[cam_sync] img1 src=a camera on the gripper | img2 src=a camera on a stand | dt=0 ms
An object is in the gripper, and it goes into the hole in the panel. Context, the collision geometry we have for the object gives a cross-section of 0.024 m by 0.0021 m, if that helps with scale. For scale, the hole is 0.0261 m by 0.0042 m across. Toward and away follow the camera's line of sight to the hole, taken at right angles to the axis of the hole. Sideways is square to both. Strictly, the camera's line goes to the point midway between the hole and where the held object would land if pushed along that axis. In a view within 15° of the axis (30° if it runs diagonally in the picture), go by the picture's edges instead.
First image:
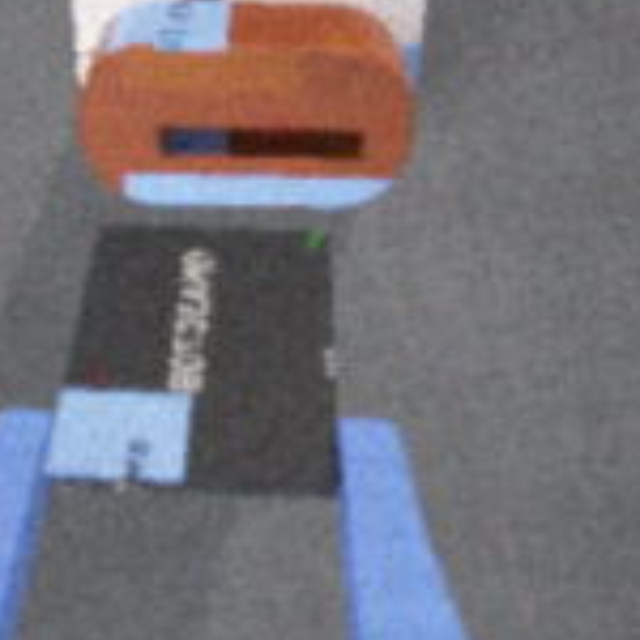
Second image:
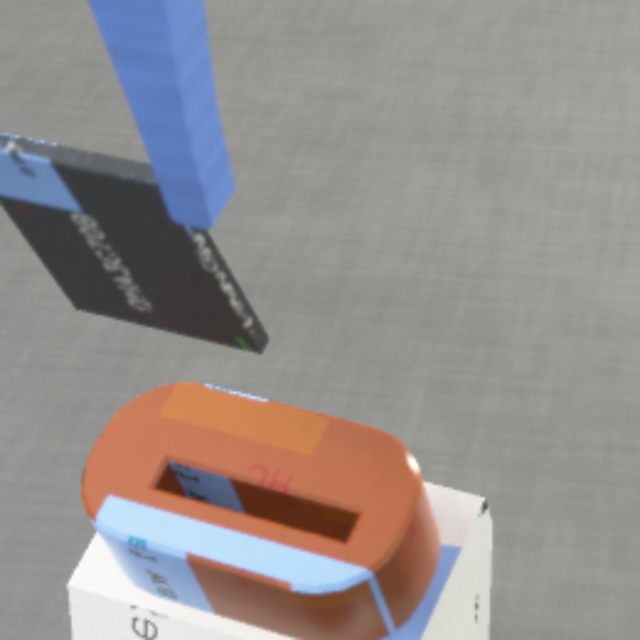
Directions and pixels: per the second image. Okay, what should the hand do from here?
Tilt the object's back end 5° to the right and 4° away from the viewer, pivoting on its leading end. Shift the object 6.7 mm toward the viewer. Then slide it straight in.
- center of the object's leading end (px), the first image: (214, 234)
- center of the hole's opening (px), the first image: (262, 145)
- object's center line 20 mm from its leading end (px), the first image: (202, 376)
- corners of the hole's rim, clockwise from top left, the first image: (160, 128), (365, 133), (363, 162), (161, 157)
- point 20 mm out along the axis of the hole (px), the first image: (261, 232)
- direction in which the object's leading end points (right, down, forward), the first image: [0.03, -0.63, 0.78]
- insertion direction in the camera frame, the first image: [0.01, -0.54, 0.84]
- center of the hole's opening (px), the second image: (254, 498)
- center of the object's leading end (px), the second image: (171, 324)
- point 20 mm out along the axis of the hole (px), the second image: (210, 403)
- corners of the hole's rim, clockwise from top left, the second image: (167, 458), (360, 511), (345, 541), (152, 486)
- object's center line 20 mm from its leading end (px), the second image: (105, 223)
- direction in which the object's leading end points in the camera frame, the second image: [0.25, 0.50, 0.83]
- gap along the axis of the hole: 27.1 mm
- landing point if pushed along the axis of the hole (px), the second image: (233, 458)
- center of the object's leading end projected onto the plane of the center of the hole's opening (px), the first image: (223, 113)
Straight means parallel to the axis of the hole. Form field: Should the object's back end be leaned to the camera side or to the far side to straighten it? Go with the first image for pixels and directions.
The back end should be leaned 6° to the camera side.
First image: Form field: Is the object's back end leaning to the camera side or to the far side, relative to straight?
The back end leans 6° to the far side.
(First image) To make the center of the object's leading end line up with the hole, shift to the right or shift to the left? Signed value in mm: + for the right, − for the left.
+5.1
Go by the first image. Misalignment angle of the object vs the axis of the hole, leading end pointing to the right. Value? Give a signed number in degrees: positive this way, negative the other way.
+1
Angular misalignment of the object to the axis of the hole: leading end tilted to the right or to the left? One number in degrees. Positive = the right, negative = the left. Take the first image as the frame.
+1
